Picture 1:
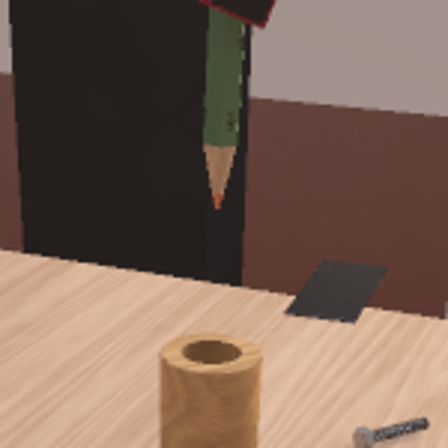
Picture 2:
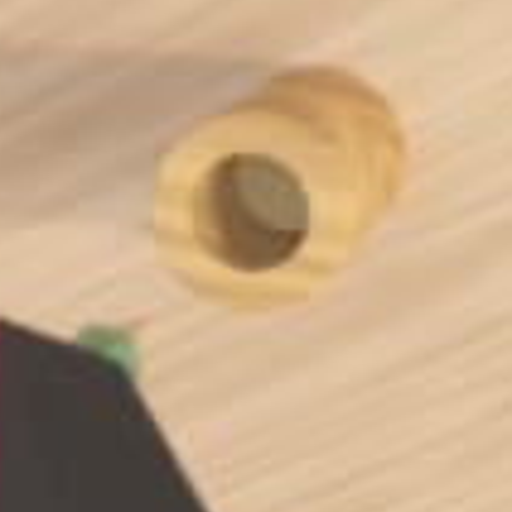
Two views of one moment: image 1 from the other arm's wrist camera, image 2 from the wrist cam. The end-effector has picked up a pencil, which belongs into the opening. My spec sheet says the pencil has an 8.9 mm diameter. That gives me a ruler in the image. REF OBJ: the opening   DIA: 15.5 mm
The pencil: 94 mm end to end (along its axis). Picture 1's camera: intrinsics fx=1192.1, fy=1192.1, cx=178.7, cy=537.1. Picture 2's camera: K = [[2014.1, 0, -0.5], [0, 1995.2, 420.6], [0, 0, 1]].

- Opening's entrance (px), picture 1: (211, 352)
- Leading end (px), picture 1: (216, 208)
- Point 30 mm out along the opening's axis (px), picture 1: (214, 236)
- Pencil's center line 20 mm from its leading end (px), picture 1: (221, 120)
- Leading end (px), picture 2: (140, 323)
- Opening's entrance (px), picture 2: (249, 212)
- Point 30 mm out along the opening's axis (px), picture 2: (186, 268)
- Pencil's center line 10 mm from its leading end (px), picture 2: (116, 348)
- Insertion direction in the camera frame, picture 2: [0.34, -0.30, 0.89]
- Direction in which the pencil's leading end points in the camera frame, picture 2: [0.32, -0.31, 0.89]
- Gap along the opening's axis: 38.2 mm
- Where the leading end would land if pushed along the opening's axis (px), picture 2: (226, 246)
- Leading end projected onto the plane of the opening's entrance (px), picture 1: (212, 360)
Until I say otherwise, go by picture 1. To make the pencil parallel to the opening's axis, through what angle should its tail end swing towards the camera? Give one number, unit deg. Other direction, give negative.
0
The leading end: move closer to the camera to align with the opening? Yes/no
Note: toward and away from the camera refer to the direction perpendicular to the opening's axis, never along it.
No
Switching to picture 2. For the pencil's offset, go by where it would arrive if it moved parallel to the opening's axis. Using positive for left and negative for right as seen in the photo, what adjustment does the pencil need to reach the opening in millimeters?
-2.8 mm
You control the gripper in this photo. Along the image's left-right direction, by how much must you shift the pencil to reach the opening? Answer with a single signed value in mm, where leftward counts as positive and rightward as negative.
-2.8 mm
